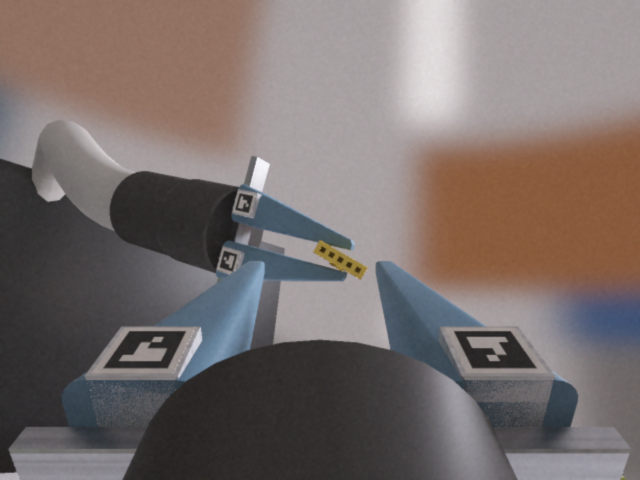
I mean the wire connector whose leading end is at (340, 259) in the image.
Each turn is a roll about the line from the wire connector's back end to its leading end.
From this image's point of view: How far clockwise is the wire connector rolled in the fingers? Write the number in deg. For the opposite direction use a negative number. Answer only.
+15

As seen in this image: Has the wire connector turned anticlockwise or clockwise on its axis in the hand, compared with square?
Clockwise

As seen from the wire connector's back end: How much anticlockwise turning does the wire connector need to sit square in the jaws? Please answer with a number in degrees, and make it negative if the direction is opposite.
-15

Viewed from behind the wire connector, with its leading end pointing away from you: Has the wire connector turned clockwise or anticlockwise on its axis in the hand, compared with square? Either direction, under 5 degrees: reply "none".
Anticlockwise

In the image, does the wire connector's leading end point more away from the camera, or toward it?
Toward
